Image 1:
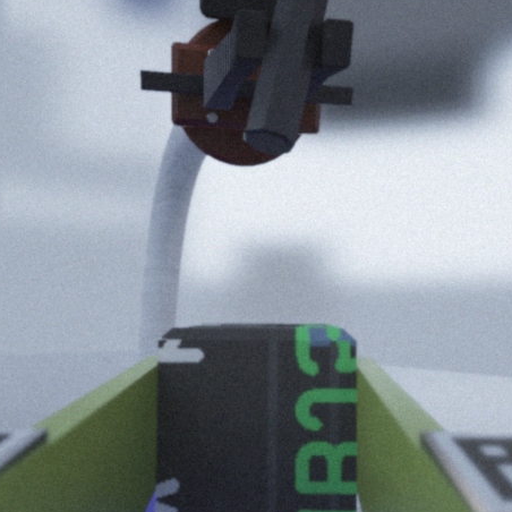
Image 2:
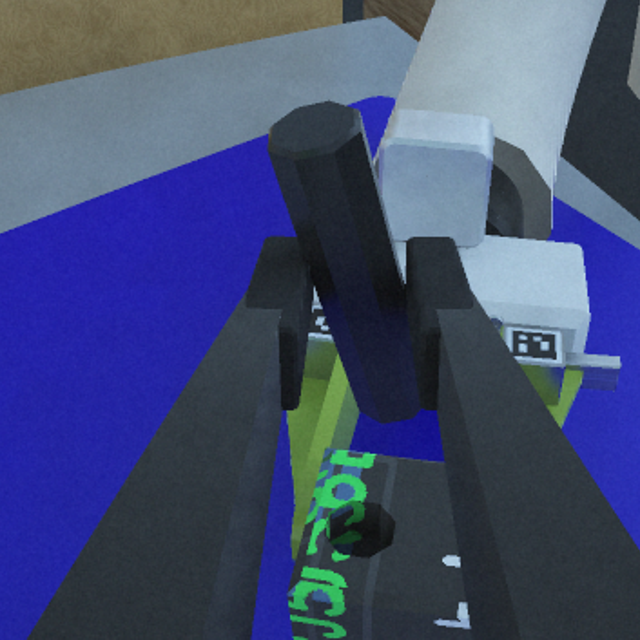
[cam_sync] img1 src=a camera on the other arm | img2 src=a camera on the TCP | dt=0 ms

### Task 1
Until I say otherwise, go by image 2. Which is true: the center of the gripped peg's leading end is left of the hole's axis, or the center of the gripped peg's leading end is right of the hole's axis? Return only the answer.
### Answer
right
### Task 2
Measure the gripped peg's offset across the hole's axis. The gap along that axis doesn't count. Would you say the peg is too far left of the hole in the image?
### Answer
No
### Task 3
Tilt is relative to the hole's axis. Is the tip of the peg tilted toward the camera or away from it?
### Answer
away
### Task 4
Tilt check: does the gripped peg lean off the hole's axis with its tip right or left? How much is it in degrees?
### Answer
right, 13 degrees
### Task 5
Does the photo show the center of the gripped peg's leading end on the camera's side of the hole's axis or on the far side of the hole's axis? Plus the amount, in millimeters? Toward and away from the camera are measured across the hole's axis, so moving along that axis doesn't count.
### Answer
camera's side, 2.3 mm
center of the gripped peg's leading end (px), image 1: x=268, y=144
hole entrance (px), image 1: x=293, y=325
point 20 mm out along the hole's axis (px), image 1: x=294, y=240
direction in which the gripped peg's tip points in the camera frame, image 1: [-0.22, 0.97, -0.13]
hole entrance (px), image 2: x=359, y=528
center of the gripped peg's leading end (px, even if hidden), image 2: x=395, y=395
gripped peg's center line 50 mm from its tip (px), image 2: x=321, y=154
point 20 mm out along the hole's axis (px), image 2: x=359, y=469
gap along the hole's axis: 43.5 mm
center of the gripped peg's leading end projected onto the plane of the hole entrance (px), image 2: x=389, y=538
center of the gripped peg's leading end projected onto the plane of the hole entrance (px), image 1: x=267, y=324
